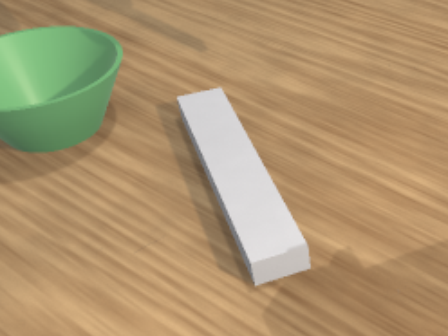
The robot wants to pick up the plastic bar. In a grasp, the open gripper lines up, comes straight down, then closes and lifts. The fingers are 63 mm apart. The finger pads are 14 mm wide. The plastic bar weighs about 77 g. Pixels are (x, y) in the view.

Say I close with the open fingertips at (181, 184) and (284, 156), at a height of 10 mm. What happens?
It's held firmly, and lifts cleanly.
